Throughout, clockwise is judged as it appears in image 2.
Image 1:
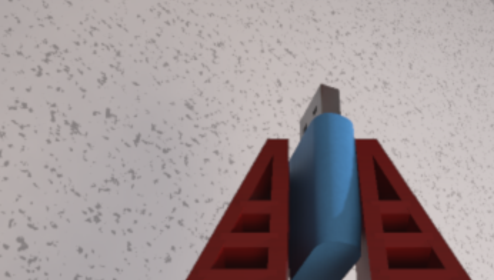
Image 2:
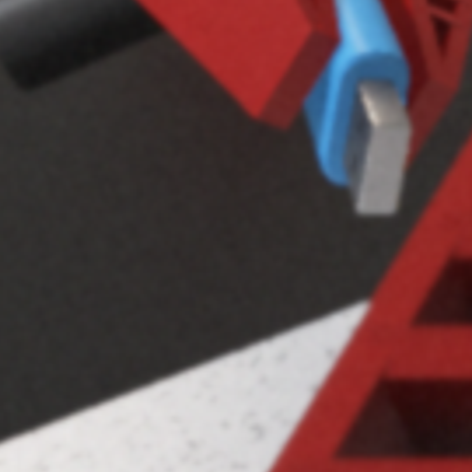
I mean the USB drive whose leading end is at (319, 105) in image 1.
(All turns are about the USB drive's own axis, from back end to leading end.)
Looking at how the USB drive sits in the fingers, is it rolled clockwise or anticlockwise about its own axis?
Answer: anticlockwise

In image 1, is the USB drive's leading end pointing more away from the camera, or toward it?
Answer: away

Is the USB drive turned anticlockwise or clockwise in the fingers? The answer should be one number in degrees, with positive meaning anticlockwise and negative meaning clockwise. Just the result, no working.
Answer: 22
